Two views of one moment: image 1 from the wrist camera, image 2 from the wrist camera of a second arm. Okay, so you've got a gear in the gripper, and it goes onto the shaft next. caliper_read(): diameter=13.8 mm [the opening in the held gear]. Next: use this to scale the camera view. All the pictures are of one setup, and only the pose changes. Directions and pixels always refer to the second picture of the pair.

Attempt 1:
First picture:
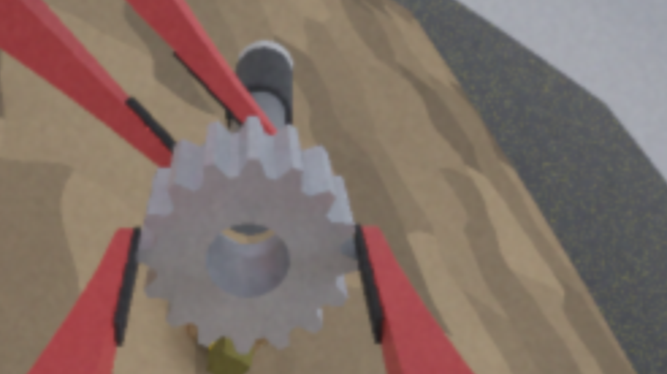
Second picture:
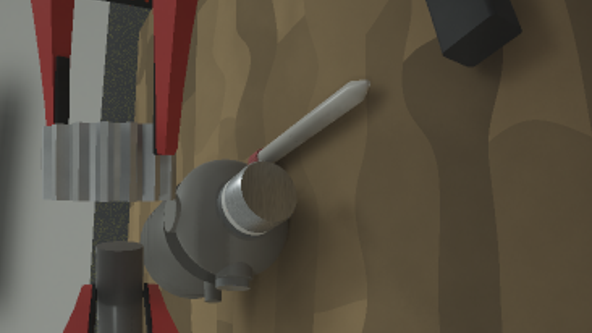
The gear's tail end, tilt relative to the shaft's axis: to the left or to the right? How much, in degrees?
1° right
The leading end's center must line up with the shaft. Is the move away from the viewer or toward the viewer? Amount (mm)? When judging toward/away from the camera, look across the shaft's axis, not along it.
2.8 mm away
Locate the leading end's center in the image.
(108, 198)
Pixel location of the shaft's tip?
(119, 245)

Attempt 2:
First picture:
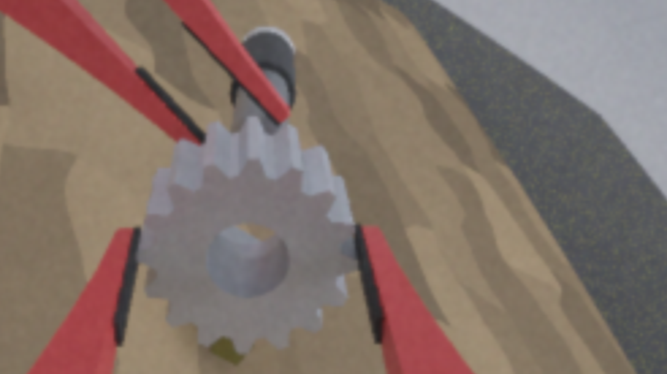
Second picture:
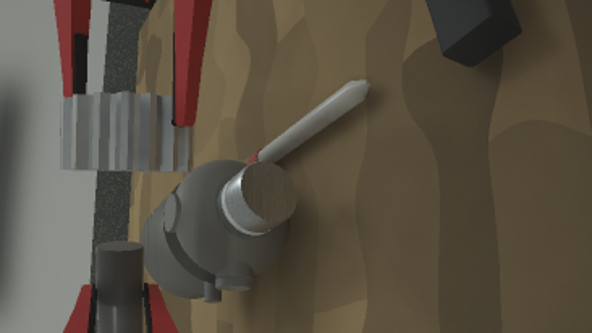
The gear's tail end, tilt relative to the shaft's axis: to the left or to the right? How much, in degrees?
2° right
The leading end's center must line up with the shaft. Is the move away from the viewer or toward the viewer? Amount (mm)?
0.3 mm toward
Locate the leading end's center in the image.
(125, 170)
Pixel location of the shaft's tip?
(119, 245)

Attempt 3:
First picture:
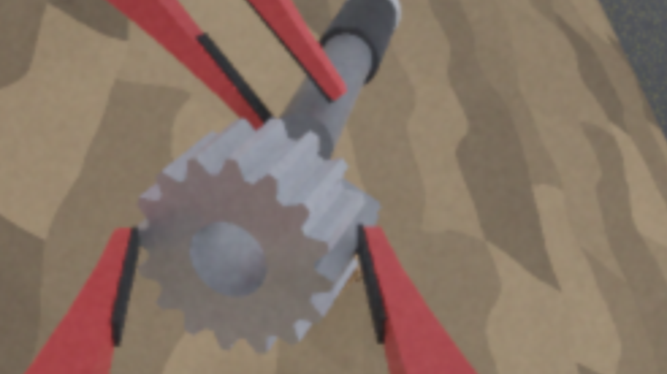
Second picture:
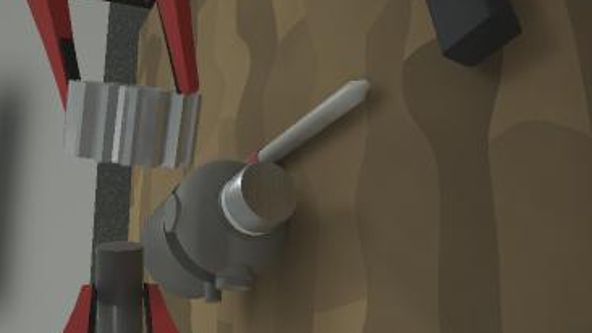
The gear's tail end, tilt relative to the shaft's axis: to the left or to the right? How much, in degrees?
7° right
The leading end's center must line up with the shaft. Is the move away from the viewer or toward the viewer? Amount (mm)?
2.1 mm toward
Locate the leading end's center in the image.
(127, 155)
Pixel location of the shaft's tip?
(119, 245)

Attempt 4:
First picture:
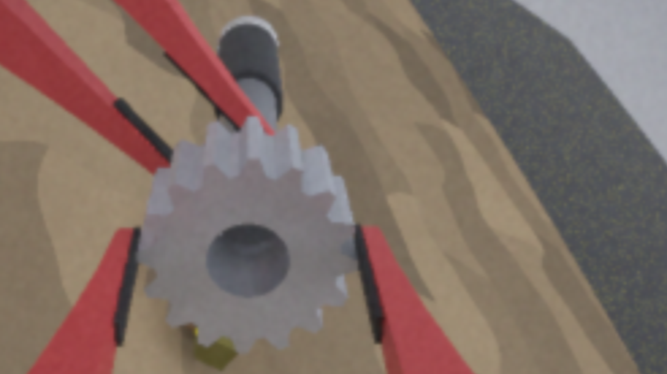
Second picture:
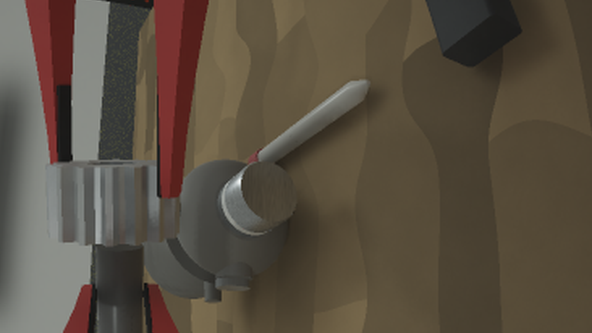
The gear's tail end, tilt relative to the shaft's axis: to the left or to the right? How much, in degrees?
0°
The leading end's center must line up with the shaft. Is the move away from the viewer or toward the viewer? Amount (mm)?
2.2 mm away
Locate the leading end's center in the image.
(113, 232)
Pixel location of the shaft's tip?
(119, 245)

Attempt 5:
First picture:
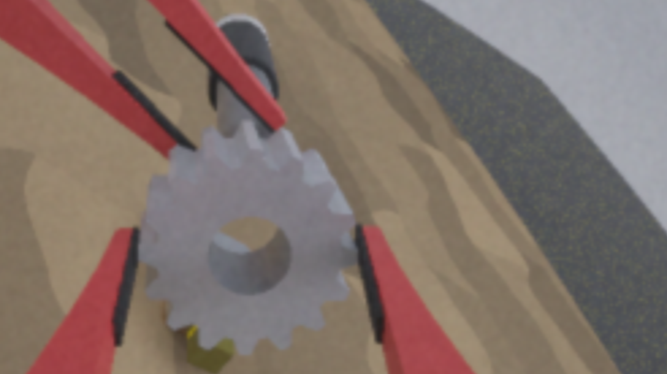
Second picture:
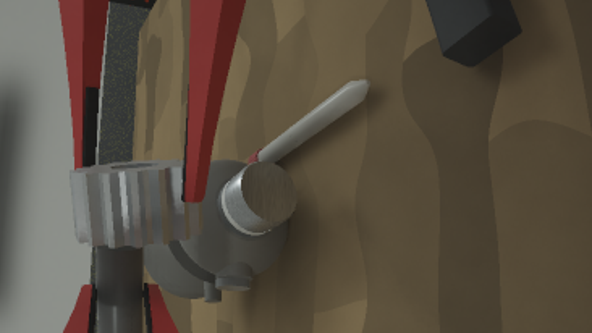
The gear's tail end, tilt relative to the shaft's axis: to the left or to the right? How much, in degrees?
4° left
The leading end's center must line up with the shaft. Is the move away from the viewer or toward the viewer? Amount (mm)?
2.6 mm toward
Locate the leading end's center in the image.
(139, 232)
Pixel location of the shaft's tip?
(119, 245)
